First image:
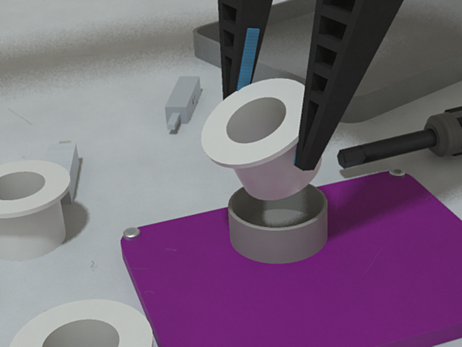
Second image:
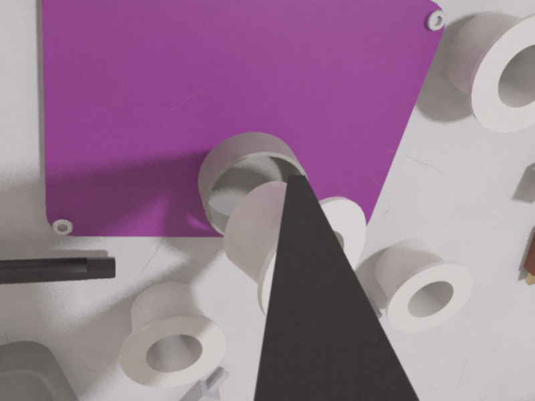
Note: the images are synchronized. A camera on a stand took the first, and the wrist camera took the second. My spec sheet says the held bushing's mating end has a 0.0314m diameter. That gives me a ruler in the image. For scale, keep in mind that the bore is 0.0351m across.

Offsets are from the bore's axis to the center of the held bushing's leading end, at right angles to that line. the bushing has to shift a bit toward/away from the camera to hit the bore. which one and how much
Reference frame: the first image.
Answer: toward, 1.1 mm
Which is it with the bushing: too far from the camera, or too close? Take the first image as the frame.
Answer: Too far from the camera, 1.1 mm.
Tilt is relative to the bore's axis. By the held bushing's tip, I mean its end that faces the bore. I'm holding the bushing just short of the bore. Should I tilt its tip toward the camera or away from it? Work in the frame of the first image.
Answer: Toward the camera.
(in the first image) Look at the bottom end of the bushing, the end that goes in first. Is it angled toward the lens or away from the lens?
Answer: away
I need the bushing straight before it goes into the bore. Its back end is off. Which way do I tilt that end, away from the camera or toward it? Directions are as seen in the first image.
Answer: Away from the camera.
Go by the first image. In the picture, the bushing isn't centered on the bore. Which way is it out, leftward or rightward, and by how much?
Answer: Rightward, 1.9 mm
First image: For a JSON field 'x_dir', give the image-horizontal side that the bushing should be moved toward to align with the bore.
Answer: left
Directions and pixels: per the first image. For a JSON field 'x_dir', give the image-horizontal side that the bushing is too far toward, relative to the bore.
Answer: right
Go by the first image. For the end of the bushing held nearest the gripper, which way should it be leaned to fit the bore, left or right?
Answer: right
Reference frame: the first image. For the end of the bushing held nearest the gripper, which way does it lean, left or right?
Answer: left
